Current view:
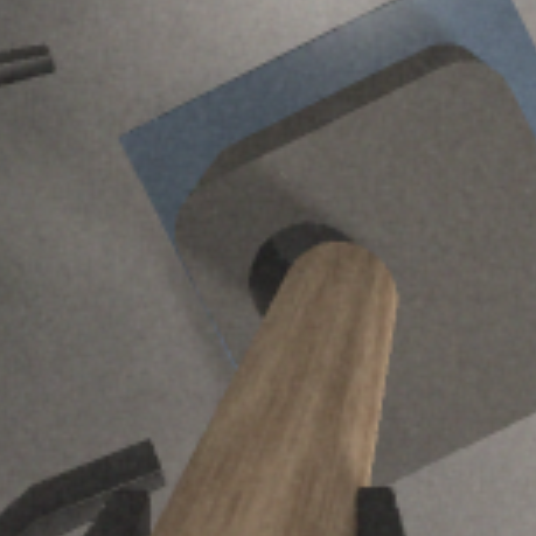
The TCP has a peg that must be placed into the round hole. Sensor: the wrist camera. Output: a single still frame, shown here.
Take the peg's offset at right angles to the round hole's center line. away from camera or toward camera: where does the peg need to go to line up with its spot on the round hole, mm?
toward camera, 2 mm

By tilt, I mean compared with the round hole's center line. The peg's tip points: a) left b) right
b

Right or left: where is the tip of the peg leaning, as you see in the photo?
right

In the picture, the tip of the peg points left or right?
right

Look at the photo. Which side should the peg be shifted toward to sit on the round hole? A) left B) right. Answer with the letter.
A

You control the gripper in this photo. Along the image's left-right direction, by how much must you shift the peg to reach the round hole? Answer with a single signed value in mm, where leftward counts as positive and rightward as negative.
+6 mm
